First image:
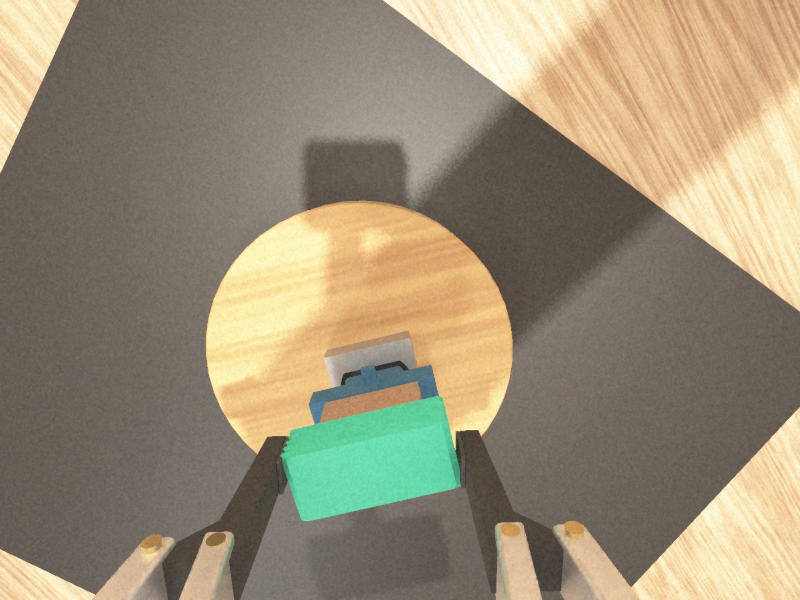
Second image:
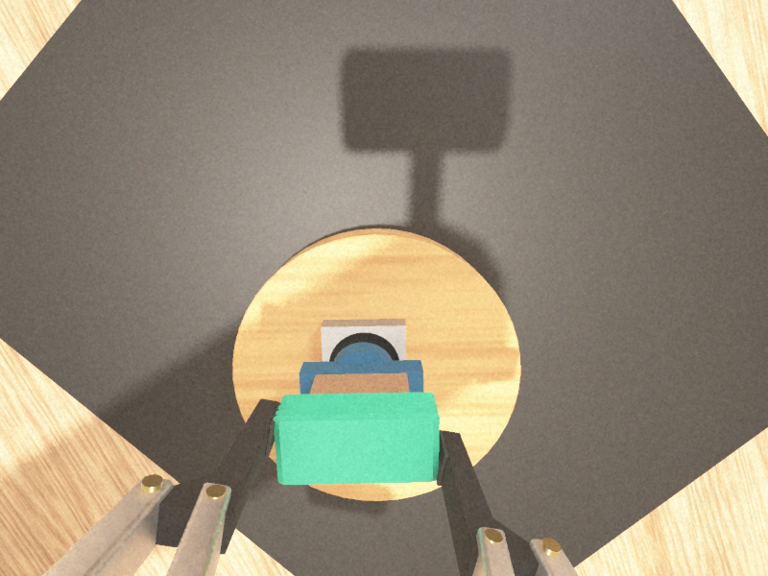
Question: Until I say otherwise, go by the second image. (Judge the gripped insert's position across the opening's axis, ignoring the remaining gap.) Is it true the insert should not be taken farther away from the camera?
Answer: Yes
